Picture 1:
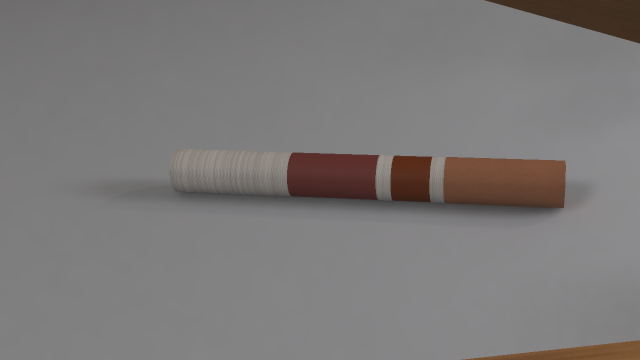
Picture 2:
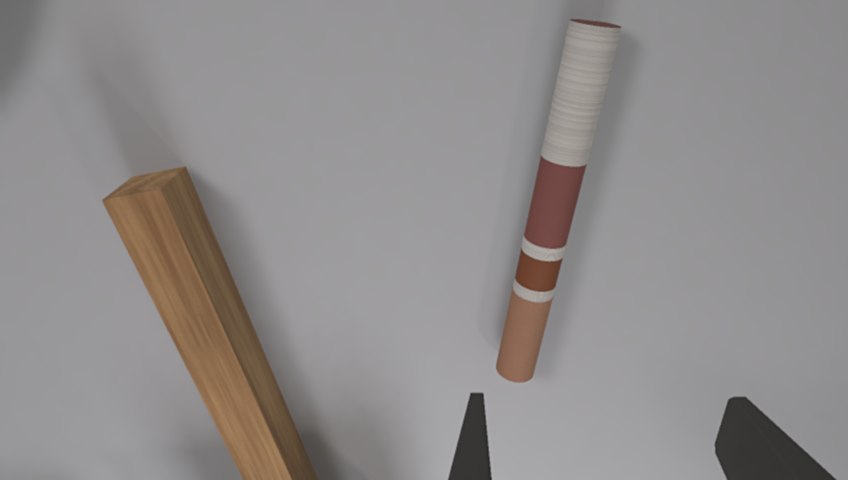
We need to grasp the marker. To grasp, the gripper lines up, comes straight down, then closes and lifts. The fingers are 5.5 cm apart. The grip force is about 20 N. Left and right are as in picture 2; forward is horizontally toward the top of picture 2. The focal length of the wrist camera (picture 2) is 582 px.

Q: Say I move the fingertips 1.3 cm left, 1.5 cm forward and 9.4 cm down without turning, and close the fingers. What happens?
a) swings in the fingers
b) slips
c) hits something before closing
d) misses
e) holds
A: e

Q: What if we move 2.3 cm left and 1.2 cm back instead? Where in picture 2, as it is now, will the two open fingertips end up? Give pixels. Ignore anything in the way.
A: (386, 451) and (614, 455)

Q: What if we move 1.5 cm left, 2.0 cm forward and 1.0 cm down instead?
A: (420, 319) and (658, 322)

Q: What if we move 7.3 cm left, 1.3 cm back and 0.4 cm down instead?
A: (193, 434) and (408, 438)

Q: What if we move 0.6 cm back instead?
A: (480, 437) and (714, 441)

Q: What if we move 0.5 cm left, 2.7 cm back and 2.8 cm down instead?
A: (457, 414) and (643, 418)

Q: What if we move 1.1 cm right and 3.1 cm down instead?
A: (516, 338) and (716, 340)
